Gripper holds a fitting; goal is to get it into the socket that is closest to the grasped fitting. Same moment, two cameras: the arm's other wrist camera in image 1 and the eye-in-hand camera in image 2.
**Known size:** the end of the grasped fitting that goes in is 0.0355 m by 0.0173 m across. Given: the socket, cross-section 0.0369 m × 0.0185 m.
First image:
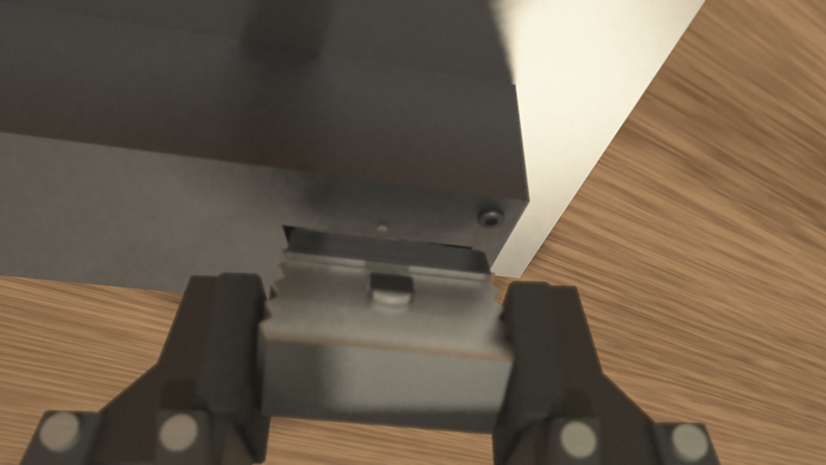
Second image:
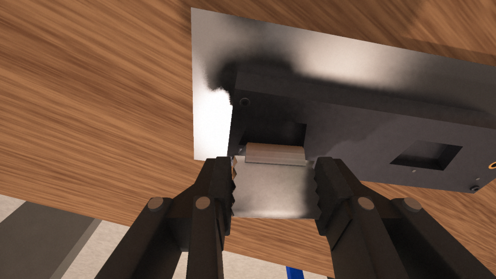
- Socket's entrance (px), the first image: (372,261)
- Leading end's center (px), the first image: (383,278)
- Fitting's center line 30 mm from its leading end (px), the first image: (385,381)
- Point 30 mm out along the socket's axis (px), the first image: (365,406)
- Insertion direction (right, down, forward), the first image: [0.00, -0.82, 0.57]
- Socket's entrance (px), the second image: (275,135)
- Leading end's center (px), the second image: (271,150)
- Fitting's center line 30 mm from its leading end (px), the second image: (273,213)
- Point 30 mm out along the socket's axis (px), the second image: (284,178)
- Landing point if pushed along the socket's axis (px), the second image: (269,143)
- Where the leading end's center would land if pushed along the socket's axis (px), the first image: (384,247)
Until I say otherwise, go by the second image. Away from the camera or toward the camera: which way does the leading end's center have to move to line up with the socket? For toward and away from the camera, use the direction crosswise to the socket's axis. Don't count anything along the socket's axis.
Toward
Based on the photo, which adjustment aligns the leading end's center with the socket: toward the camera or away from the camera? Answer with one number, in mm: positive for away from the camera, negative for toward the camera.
-4
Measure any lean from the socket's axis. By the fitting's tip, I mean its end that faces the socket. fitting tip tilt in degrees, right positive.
8
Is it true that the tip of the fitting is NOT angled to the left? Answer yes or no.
yes
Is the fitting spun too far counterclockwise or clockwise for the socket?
Counterclockwise
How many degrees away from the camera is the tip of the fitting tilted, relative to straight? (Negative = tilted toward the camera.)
-28°
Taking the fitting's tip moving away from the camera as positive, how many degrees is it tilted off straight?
-28°
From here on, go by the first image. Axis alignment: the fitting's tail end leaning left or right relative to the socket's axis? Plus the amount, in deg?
Right, 1°
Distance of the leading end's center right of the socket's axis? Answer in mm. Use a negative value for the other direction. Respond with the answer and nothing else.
2
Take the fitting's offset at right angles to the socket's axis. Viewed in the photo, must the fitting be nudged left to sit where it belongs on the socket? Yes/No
Yes
